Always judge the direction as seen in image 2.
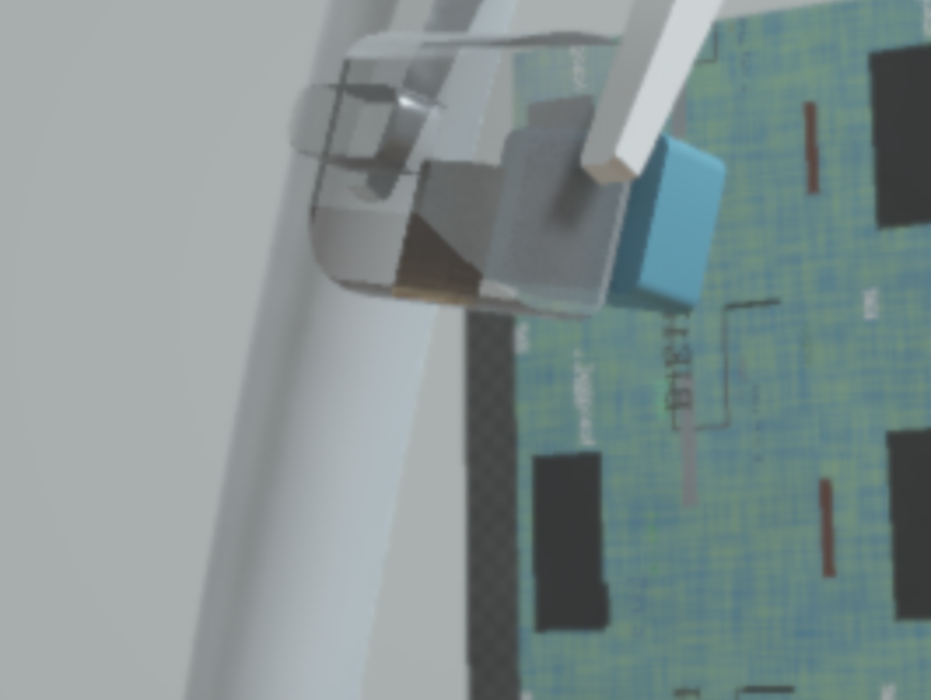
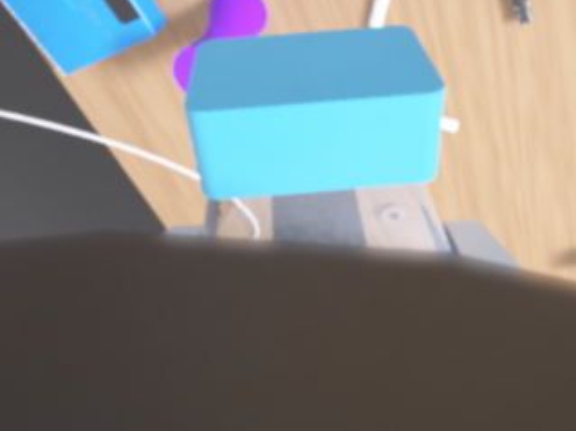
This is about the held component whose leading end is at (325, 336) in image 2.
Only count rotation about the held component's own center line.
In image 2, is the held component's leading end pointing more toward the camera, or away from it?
Away

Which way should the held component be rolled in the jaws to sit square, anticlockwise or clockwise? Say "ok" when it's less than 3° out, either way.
Clockwise

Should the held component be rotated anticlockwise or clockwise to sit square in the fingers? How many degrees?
Clockwise, 6°
